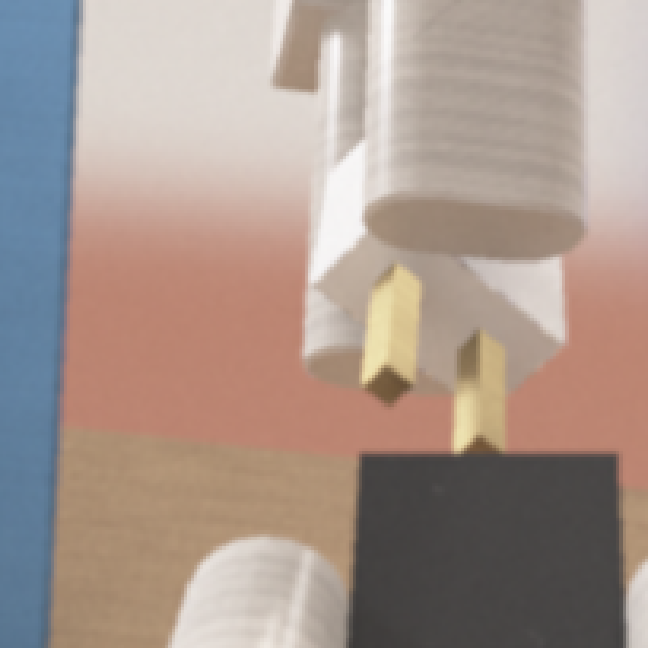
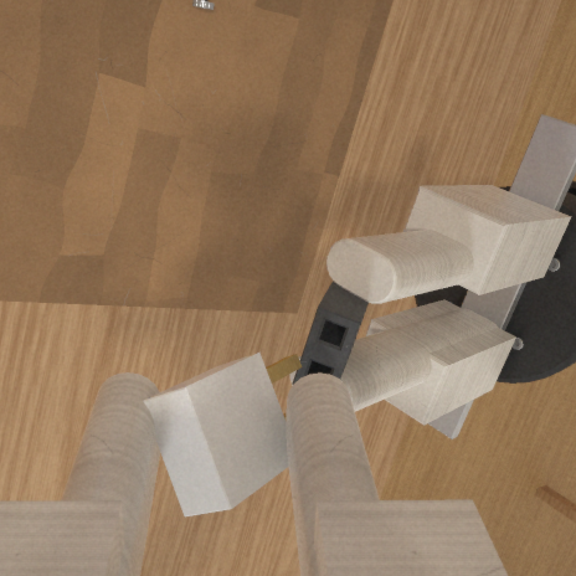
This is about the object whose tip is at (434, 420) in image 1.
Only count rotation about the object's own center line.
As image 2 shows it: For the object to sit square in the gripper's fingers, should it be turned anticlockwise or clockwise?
Clockwise
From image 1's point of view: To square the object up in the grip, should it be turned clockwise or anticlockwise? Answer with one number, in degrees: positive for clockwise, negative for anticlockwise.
-26
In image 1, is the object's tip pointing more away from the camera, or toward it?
Toward
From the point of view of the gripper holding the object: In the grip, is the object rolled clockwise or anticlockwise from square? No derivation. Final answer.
Anticlockwise
